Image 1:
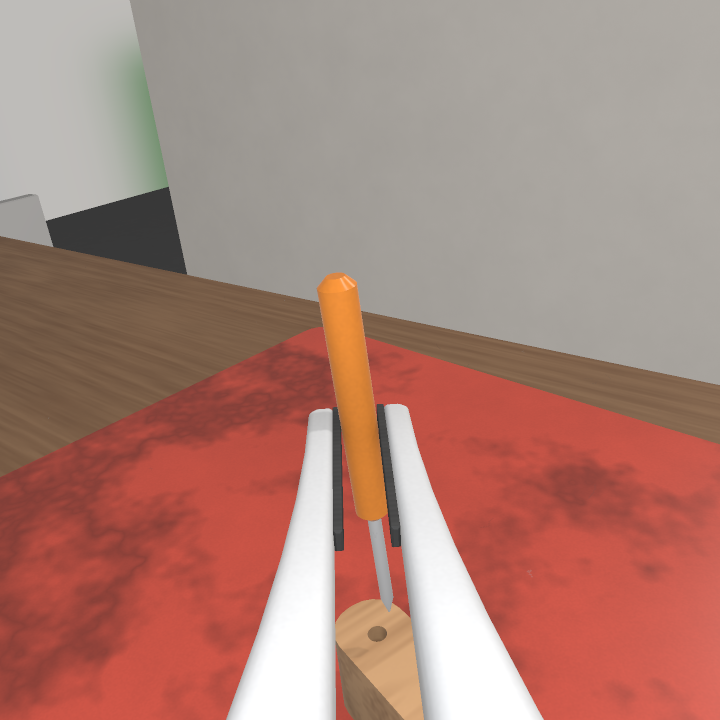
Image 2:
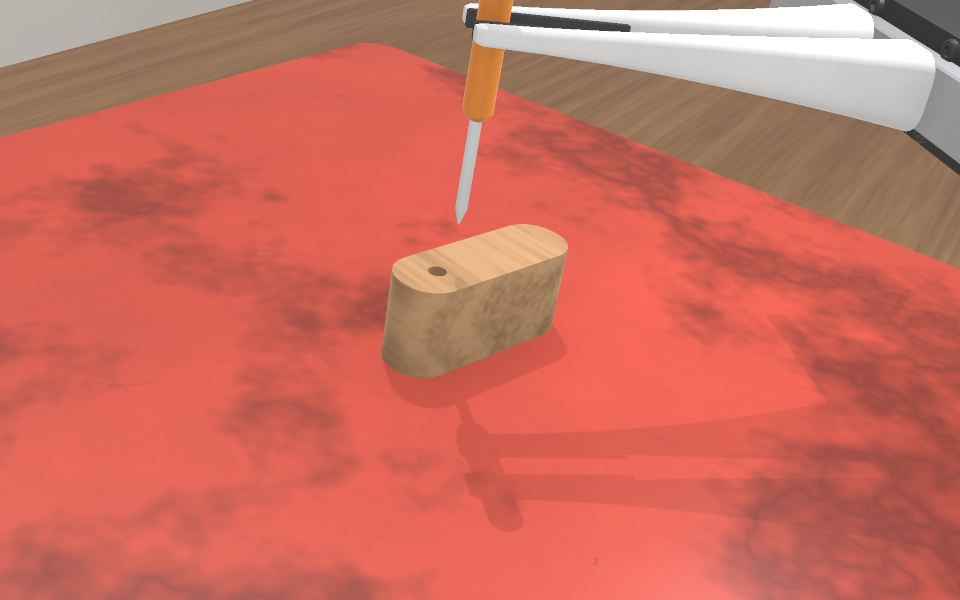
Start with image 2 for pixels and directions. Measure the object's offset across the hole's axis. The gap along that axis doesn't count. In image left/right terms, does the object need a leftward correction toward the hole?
Yes

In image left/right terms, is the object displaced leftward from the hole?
No

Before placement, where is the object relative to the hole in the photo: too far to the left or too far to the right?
It's too far to the right.

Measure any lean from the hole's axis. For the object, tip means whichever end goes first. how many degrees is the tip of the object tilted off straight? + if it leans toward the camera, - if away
-3°

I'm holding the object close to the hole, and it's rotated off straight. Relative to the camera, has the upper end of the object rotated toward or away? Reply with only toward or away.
toward

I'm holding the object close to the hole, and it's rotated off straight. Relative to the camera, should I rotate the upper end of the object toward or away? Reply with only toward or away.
away

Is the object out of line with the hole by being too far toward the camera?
No

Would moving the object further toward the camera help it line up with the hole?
Yes

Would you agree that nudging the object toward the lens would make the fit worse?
No
